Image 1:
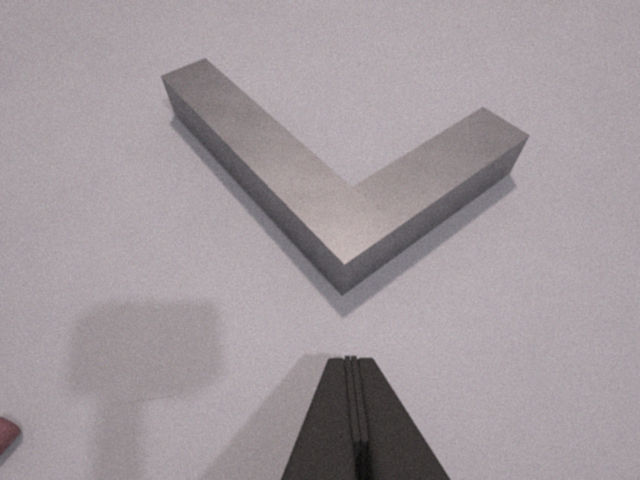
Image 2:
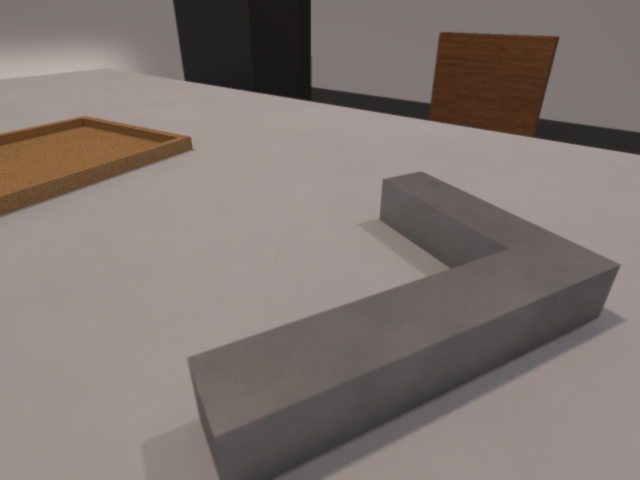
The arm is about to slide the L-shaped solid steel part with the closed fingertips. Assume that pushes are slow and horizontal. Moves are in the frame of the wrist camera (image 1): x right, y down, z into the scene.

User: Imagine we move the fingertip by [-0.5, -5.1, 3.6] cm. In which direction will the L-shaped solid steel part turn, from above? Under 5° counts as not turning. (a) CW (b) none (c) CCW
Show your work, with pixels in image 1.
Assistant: The push goes from [350, 374] to [331, 221].
In image 1, it goes mostly up.
The center of mass is at [324, 166]. Projected to the push's height, it's at [324, 157].
The push's line passes through the center of mass.
Pushing up, through the center of mass, slides it with almost no turn.
Answer: b
